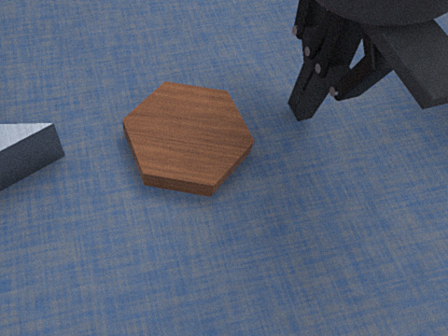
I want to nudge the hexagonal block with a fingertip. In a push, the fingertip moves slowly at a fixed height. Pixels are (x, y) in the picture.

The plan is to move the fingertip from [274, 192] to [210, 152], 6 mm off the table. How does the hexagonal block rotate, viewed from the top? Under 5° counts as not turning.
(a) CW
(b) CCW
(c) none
c
